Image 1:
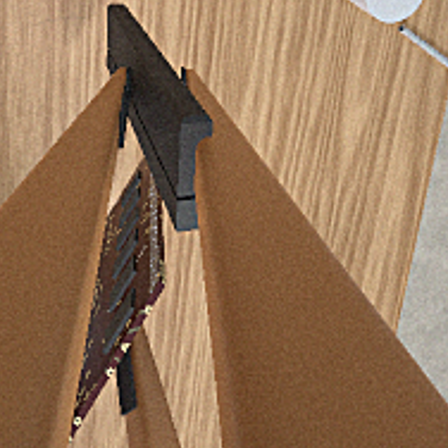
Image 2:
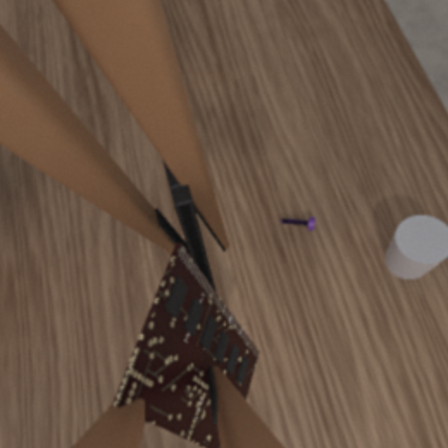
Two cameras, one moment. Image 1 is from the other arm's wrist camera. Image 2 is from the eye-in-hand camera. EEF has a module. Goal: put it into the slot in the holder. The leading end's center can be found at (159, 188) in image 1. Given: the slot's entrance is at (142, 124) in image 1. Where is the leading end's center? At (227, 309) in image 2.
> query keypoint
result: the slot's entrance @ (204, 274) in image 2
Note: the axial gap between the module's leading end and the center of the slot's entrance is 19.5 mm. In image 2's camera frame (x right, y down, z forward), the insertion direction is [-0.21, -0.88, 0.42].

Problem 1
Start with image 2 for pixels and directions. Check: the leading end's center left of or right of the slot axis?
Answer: Right
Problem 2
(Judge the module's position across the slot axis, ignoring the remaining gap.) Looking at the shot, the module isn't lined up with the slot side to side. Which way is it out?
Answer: Right
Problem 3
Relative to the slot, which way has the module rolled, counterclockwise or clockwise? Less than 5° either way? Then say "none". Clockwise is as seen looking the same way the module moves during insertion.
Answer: Counterclockwise
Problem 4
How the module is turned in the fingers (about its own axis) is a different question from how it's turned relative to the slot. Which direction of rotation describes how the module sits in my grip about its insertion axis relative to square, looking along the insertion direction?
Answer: Counterclockwise
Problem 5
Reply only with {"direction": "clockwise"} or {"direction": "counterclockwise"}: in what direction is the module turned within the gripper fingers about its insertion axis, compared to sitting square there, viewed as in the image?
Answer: {"direction": "counterclockwise"}
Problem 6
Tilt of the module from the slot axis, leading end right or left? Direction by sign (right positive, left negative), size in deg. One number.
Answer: 31
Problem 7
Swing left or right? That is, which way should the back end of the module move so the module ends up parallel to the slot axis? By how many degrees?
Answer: 31° right
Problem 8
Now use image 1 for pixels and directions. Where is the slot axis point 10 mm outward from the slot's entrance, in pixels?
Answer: (141, 157)
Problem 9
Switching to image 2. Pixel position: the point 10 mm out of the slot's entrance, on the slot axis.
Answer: (209, 294)
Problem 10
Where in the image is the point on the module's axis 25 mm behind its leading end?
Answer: (209, 365)
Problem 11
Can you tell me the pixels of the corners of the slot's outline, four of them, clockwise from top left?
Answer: (180, 209), (189, 206), (219, 314), (213, 315)
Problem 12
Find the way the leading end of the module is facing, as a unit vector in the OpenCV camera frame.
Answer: [0.31, -0.88, 0.35]
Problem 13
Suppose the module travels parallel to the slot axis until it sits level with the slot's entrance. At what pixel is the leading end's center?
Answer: (216, 269)
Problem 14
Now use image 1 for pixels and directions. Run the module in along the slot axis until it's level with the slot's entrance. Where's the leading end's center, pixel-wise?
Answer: (162, 125)
